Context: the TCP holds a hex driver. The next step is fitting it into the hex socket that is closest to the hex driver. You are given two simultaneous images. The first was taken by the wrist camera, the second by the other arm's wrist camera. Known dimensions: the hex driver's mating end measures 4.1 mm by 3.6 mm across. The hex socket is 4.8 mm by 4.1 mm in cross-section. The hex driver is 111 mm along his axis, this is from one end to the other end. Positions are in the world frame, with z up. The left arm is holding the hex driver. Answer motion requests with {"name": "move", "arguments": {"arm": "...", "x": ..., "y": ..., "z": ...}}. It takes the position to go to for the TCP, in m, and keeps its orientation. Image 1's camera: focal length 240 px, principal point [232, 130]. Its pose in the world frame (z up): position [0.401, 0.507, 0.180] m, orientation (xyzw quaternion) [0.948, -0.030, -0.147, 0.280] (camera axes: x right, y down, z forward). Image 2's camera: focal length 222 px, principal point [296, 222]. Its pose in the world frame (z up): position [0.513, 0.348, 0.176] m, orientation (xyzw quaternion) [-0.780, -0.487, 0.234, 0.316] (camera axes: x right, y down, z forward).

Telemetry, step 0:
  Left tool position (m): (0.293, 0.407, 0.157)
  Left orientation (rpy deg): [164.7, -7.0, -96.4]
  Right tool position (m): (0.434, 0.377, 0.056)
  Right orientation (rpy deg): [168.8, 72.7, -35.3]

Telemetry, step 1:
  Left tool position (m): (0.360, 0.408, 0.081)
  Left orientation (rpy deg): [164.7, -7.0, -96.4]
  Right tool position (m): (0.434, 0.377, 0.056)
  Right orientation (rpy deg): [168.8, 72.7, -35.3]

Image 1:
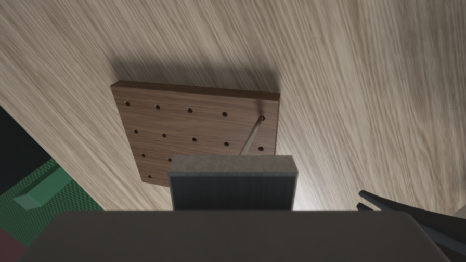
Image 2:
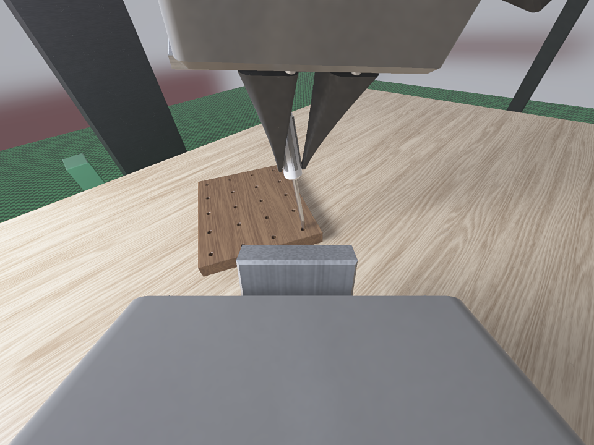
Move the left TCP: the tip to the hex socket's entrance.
{"name": "move", "arguments": {"arm": "left", "x": 0.361, "y": 0.407, "z": 0.080}}
